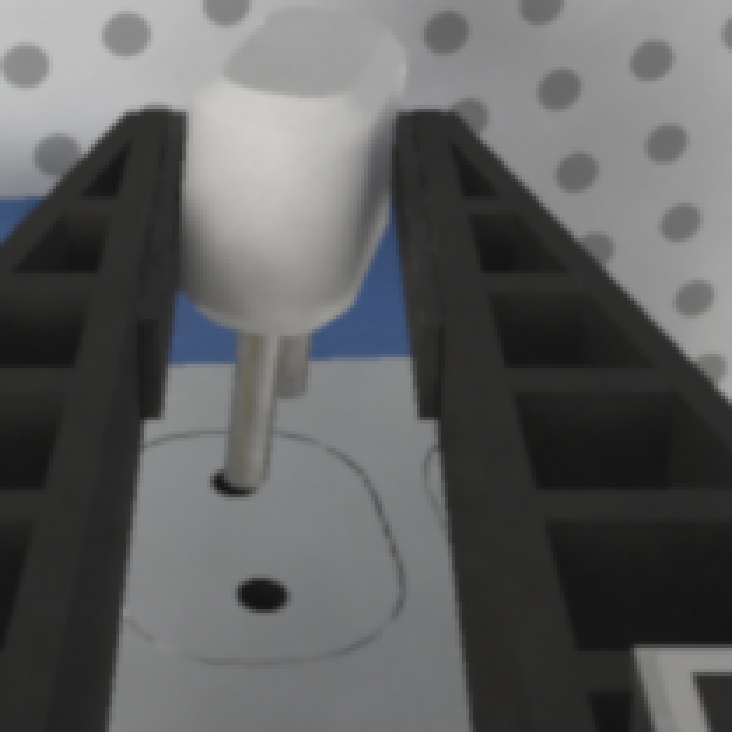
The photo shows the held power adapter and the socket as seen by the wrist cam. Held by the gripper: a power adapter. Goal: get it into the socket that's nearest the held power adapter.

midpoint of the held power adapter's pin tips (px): (266, 433)

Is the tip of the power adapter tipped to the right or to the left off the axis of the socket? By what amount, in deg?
left, 1 degree
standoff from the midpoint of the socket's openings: 16.3 mm

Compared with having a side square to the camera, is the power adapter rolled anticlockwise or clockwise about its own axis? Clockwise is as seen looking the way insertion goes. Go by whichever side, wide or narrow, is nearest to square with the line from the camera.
clockwise

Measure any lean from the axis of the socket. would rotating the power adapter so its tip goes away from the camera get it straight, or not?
yes

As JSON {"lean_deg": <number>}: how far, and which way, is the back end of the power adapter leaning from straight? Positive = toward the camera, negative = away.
{"lean_deg": -5}
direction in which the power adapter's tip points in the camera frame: [-0.10, 0.95, 0.30]

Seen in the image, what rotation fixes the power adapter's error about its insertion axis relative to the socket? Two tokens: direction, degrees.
anticlockwise 23

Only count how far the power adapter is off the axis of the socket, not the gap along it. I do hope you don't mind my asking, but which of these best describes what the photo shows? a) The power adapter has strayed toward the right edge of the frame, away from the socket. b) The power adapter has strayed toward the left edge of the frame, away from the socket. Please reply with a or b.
a

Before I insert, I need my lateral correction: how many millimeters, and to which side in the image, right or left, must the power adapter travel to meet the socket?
1.0 mm, left
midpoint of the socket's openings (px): (247, 536)
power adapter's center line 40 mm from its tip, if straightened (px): (296, 75)
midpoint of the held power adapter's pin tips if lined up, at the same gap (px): (258, 409)

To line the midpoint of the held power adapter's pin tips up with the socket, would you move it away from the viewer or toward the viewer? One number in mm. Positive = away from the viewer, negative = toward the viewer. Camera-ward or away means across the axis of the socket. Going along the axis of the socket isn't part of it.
4.1

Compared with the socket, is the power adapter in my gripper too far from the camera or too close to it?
It's too close to the camera.

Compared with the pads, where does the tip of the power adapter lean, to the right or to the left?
left
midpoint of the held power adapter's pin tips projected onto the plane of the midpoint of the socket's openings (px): (255, 562)

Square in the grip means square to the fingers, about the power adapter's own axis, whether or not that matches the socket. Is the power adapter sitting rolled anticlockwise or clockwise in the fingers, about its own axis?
clockwise
